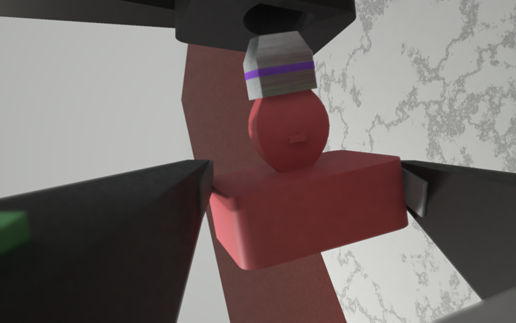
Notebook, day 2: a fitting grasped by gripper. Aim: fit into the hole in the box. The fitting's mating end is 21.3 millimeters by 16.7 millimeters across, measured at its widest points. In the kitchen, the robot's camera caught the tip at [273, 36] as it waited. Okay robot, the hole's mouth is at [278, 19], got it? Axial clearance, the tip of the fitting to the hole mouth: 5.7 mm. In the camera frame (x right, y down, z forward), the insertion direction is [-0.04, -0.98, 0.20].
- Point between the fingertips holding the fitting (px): [300, 174]
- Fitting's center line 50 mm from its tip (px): [299, 196]
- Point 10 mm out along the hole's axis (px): [280, 50]
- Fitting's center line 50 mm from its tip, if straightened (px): [283, 201]
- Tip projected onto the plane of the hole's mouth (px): [272, 18]
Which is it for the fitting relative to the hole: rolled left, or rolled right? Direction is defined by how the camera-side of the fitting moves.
Left
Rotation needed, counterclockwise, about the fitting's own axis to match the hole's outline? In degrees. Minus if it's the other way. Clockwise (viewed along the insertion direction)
-8
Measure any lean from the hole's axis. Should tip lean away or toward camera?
away
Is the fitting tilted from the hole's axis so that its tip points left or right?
Left
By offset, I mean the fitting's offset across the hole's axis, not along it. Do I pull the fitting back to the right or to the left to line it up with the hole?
right
